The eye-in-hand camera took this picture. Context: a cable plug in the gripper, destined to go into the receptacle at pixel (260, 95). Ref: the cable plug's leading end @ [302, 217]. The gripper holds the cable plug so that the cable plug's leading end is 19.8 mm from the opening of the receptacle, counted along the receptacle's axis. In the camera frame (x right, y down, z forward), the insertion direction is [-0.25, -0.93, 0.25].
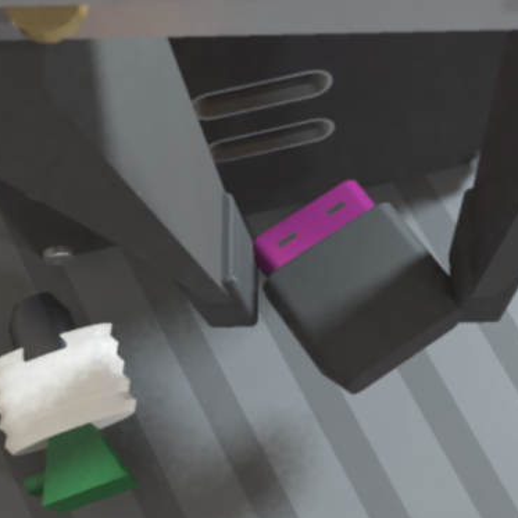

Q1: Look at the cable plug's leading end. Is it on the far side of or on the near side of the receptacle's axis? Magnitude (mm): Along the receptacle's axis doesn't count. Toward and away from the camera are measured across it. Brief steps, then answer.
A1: Leading end at [302, 217], receptacle at [260, 95]
Gap along the axis ≈ 19.8 mm
Pushed straight in, it lands at [277, 120]
Its miss has a component of 28.4 px to the far side
Scale that way ≈ 2.88 px/mm
Offset = 28.4 / 2.88 = 9.9 mm
Answer: Far side, 9.9 mm
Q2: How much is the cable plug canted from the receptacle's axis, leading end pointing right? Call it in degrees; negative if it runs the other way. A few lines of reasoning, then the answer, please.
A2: Leading end at [302, 217]
30 mm back along its center line: [400, 344]
If it were straight, that would be at [343, 376]
The difference has a component of 62.7 px right
At about 5.93 px/mm, that's 62.7 / 5.93 = 10.6 mm
Its tail end leans asin(10.6 / 30) = 21° that way, so its leading end points left
Answer: -21
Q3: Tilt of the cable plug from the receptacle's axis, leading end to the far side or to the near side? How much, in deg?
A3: Far side, 7 deg
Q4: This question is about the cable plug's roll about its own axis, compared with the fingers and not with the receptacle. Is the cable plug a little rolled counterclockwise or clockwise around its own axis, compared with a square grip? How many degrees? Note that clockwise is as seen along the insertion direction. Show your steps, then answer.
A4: Across its leading end, its midline runs from [248, 252] to [355, 183]
Square in the fingers, that would run from [247, 250] to [356, 186]
So it's rolled about 4° counterclockwise
Answer: Counterclockwise, 4 deg
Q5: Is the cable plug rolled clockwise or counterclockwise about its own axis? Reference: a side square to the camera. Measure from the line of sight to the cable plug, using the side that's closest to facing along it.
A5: Clockwise
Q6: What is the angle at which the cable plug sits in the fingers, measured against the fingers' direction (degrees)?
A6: 80 deg
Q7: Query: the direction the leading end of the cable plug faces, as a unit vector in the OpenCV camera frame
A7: [-0.57, -0.75, 0.33]
